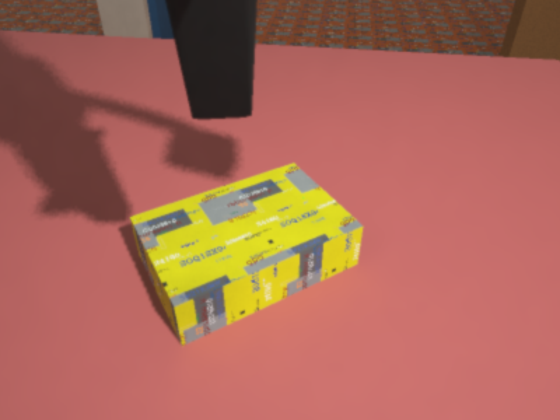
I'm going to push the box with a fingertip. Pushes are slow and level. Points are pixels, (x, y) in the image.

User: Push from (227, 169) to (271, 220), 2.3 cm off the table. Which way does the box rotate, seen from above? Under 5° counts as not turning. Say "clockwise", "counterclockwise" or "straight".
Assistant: clockwise
